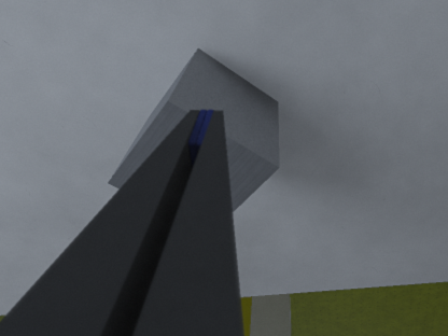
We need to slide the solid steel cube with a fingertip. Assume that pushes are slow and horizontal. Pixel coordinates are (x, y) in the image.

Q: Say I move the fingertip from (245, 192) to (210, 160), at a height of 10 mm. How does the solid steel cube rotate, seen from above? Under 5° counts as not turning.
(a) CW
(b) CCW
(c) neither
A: a
